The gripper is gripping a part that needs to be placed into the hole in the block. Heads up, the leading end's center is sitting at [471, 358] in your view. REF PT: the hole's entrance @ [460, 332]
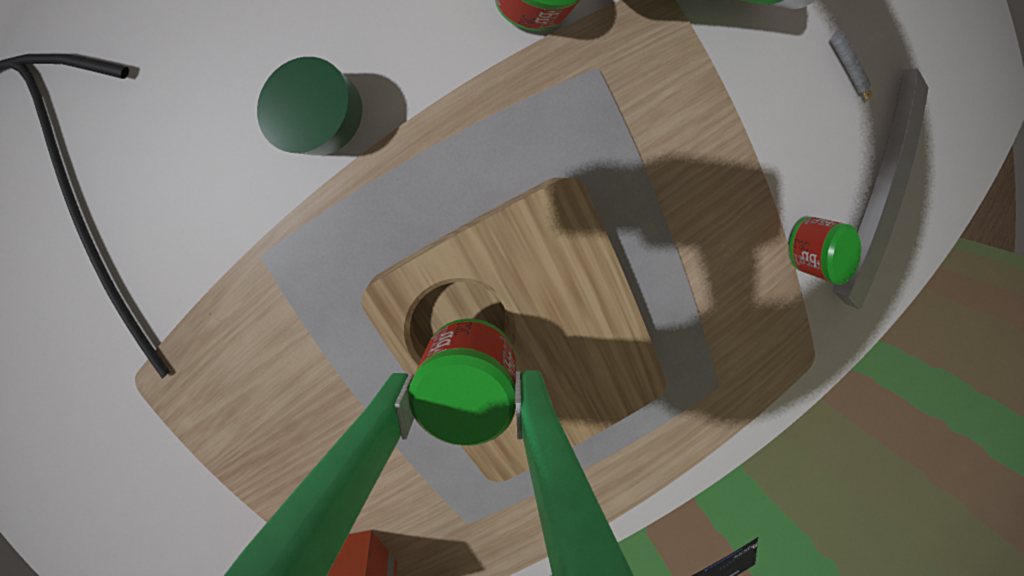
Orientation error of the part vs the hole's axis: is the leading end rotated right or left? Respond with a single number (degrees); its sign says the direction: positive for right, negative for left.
+9

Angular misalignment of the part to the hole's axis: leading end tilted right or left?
right

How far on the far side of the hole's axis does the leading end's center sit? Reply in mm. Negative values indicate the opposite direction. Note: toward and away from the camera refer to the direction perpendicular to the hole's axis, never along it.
+6.3

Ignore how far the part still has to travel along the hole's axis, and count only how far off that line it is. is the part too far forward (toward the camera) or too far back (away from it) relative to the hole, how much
too far back, 6.3 mm
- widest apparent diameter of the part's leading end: 77 px
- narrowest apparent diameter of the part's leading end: 68 px
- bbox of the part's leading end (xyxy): [433, 322, 509, 391]
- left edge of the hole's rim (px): [409, 338]
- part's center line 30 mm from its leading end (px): [461, 403]
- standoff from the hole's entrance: 9.3 mm
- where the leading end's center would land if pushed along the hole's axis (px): [469, 347]
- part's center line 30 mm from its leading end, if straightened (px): [477, 402]
